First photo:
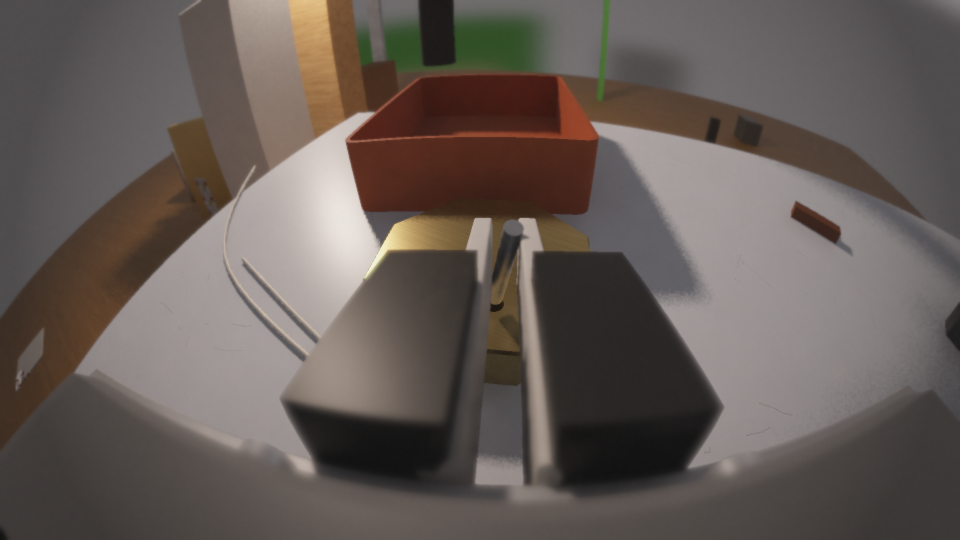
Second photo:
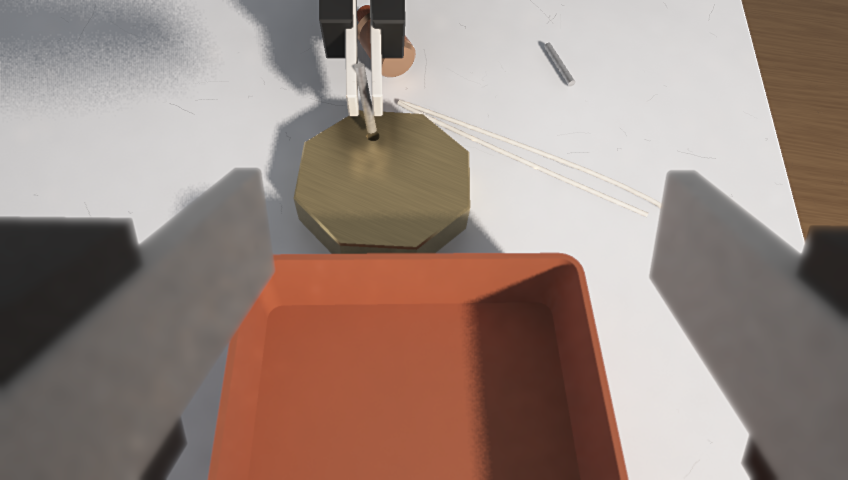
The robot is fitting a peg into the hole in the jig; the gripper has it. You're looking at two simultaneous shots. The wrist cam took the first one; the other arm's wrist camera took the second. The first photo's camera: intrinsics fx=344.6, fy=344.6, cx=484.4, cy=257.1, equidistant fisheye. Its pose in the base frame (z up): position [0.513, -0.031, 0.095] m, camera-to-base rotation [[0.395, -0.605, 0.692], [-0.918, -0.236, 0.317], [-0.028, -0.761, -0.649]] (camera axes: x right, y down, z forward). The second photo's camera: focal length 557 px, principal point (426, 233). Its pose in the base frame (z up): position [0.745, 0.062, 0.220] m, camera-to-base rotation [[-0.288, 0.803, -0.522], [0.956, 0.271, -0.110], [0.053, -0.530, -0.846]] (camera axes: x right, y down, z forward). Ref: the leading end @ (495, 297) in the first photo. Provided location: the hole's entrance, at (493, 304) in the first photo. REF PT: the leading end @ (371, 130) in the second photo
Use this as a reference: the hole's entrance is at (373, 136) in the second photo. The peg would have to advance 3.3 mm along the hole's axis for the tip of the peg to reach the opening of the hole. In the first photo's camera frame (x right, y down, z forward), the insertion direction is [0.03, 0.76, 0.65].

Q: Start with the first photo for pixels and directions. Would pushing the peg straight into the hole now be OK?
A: No. Swing the peg's upper end 7 degrees to the left and 16 degrees away from the viewer, pivoting on its leading end. Then push it straight in.
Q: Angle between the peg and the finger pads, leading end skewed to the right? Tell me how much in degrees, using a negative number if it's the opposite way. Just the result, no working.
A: -8
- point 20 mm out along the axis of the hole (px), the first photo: (492, 252)
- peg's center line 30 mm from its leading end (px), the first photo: (511, 236)
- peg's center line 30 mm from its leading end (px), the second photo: (360, 71)
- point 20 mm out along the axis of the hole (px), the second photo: (371, 105)
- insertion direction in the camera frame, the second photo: [-0.05, 0.53, 0.85]
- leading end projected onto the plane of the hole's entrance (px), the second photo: (372, 135)
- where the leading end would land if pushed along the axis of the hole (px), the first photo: (495, 305)
